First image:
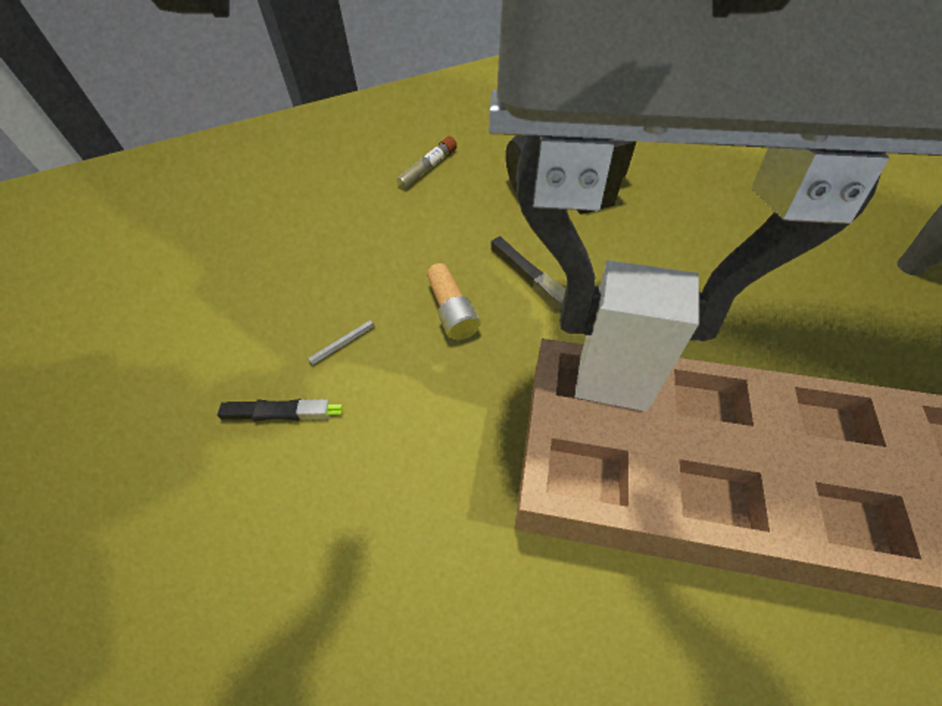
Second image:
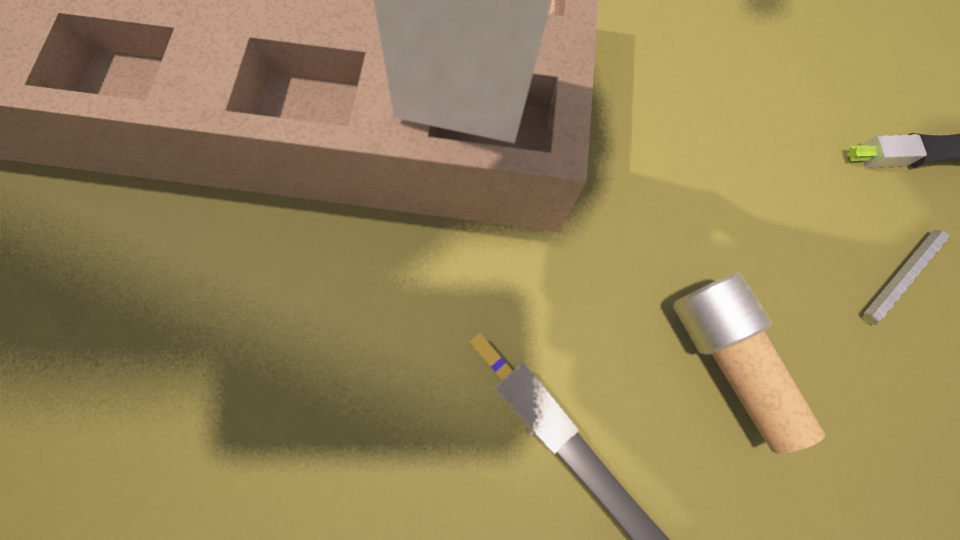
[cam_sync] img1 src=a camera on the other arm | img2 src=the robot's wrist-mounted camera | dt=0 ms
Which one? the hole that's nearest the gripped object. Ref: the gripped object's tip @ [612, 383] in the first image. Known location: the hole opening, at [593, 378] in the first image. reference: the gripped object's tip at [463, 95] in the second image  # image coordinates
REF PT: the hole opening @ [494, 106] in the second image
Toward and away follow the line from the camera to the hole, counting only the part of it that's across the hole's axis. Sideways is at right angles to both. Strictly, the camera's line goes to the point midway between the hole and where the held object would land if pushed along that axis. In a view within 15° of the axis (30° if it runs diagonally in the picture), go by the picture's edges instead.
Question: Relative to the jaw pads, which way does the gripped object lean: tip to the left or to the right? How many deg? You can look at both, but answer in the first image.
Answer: 4° right
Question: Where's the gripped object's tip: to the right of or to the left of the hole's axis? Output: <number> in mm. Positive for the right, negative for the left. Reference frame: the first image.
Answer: 8
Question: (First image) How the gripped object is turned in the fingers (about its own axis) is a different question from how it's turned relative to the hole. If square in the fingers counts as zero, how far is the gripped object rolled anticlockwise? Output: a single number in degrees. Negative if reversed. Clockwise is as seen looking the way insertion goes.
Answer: -11
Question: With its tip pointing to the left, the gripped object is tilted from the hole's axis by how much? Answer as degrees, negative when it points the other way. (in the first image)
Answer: -2
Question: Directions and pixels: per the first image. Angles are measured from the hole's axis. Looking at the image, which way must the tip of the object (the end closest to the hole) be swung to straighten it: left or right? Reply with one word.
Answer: left
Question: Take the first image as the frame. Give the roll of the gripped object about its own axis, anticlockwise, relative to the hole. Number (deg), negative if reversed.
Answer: -4
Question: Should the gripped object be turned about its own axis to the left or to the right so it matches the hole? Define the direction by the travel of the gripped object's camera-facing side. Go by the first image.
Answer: Right
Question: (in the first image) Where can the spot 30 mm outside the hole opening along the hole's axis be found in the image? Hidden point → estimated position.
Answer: [609, 337]
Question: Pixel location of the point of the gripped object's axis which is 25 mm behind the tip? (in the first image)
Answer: [626, 349]
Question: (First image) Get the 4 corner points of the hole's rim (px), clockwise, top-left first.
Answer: [560, 352], [628, 362], [628, 407], [555, 395]
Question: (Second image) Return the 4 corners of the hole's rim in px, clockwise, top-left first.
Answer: [441, 61], [558, 76], [551, 152], [427, 136]
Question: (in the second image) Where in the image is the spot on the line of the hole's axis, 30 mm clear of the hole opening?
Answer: [505, 1]
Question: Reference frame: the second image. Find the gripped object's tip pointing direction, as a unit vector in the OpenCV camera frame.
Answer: [-0.07, 0.27, 0.96]
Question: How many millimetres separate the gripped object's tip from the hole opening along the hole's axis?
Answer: 1 mm
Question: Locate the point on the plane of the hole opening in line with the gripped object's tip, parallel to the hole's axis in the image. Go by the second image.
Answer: [463, 97]
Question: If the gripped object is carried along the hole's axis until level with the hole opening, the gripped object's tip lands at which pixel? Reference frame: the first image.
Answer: [612, 384]
